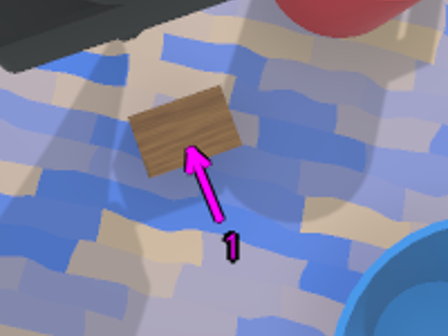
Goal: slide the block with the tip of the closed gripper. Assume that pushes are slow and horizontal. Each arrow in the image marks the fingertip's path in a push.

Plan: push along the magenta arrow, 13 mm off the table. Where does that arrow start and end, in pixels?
From (219, 219) to (191, 150)

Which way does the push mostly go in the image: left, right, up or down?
up

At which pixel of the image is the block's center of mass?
(183, 132)

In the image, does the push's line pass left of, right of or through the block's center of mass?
Through it

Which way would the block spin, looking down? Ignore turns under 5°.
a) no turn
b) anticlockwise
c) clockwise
a
